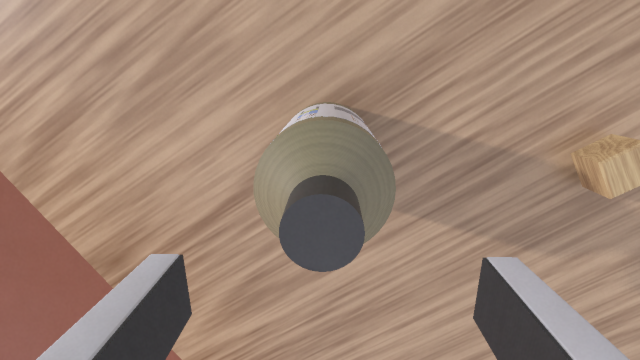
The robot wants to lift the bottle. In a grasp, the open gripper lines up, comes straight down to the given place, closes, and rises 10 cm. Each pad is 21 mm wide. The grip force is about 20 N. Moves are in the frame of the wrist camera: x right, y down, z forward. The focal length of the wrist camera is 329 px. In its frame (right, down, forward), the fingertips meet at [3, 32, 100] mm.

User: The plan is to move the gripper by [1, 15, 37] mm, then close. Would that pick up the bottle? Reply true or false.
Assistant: false

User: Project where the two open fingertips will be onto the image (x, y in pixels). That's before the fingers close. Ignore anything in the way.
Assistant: [225, 291] and [435, 294]

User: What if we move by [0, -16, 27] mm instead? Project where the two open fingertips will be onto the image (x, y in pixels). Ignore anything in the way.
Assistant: [215, 221] and [443, 222]

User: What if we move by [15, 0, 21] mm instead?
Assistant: [251, 267] and [491, 269]

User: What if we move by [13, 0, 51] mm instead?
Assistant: [259, 249] and [451, 251]

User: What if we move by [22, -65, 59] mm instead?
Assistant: [280, 113] and [463, 112]

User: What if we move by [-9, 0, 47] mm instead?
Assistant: [210, 251] and [406, 253]

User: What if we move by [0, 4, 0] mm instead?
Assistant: [187, 298] and [477, 302]

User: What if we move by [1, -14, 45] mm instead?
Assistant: [231, 221] and [430, 222]
